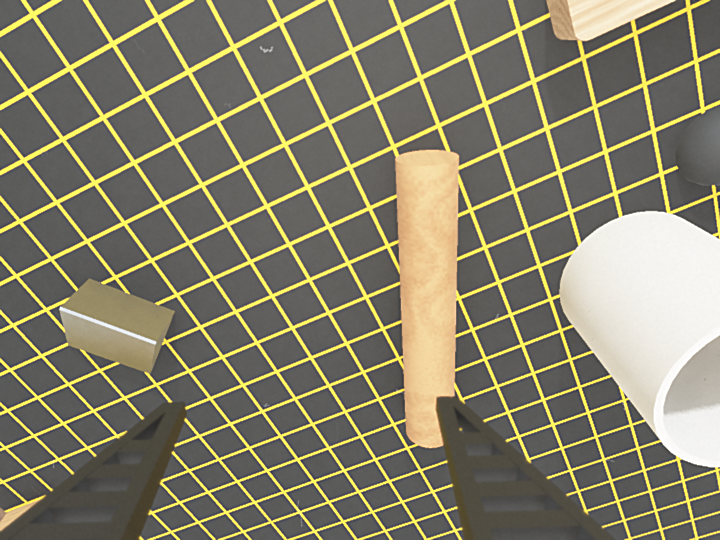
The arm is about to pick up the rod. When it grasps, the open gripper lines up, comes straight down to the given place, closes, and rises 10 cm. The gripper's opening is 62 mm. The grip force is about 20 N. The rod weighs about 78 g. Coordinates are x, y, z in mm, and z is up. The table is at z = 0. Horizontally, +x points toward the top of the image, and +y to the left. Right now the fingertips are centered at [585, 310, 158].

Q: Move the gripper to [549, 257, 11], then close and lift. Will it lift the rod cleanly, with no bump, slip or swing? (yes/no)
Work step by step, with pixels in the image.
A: Open fingertips: [371, 272] and [483, 270]
Their height above the table: 11 mm
Way in: clear.
The fingers overlap it by 19 mm from their tips.
Width at the pads: 30 mm
Once gripped, the pads press on it head-on.
Weight: about 78 g
Center of mass: [428, 312], 25 mm horizontally from the middle of where it's gripped
The pads can hold that.
Answer: yes
